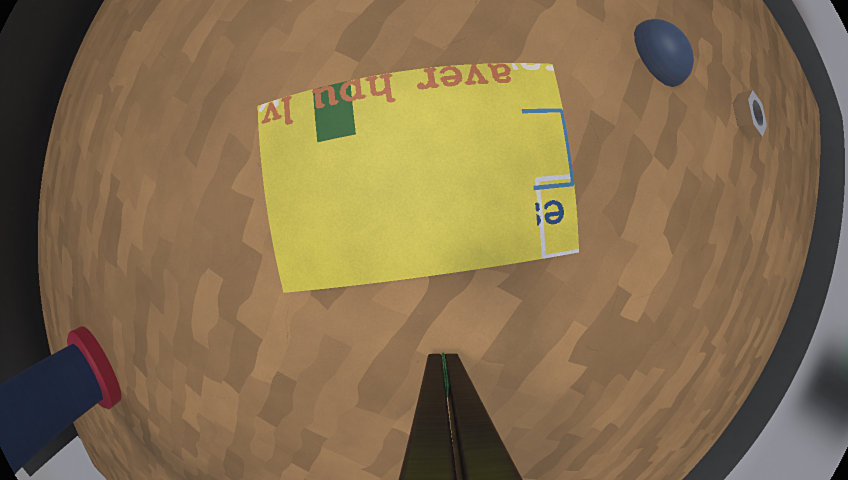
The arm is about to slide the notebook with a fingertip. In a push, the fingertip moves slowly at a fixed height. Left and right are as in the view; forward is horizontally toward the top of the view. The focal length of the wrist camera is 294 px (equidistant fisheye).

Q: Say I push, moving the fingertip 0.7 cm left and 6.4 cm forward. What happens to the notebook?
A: It slides along with almost no turn.
